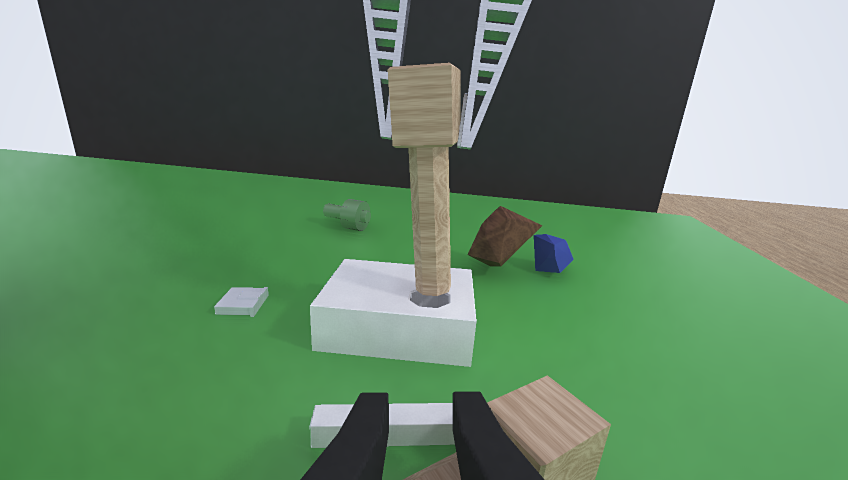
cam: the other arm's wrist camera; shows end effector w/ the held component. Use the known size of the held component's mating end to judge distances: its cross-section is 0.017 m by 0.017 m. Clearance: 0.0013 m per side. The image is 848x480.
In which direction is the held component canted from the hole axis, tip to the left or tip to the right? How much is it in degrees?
6 degrees right
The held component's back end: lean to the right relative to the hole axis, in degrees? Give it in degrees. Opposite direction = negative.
-6
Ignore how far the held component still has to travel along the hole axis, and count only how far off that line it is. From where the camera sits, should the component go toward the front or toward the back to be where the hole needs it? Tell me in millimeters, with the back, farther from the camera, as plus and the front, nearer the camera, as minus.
-2 mm
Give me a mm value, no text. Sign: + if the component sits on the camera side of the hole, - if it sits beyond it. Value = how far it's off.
-2
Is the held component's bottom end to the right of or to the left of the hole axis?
right
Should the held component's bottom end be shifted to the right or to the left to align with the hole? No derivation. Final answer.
left
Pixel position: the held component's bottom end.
(433, 287)
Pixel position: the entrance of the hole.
(429, 296)
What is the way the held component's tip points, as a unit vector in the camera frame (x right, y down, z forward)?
[0.04, 0.94, 0.33]
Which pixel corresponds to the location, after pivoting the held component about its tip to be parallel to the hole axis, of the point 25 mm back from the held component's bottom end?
(436, 242)
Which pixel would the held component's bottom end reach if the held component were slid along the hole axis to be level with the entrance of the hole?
(433, 295)
